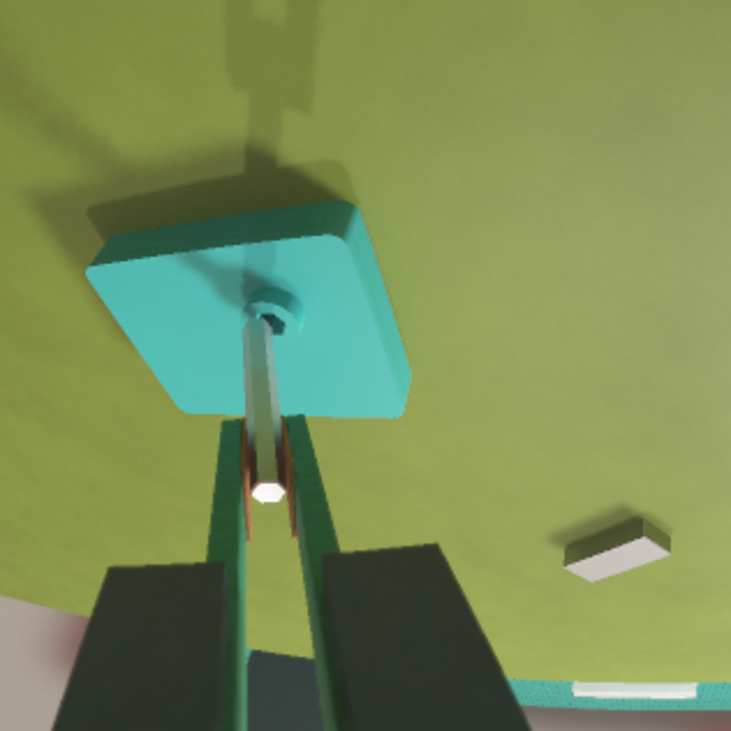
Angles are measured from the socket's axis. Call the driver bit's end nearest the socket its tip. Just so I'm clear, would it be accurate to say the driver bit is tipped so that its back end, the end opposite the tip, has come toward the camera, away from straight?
Yes

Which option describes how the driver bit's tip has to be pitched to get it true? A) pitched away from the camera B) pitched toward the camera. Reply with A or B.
B

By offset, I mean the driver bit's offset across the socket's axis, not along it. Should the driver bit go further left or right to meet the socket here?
right

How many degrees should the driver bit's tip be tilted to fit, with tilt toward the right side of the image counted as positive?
16°

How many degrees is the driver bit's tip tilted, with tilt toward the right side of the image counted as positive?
-16°
